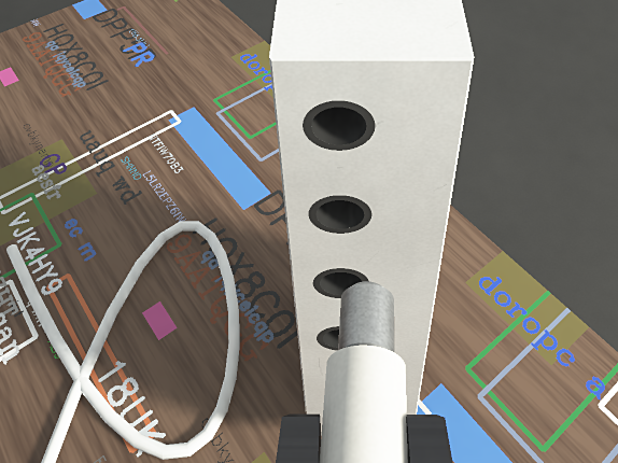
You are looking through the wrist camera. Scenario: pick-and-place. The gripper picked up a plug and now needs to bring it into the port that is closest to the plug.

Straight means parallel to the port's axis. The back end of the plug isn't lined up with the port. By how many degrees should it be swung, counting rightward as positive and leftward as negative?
+3°

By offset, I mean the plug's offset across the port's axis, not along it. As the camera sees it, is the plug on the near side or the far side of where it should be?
the near side

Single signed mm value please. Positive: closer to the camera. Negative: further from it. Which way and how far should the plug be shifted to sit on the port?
-1.1

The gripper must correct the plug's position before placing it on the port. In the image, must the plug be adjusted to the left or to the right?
To the left

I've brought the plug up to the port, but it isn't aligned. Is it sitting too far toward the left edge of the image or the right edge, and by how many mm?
The right edge, 5.3 mm

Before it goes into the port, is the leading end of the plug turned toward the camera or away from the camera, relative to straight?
away
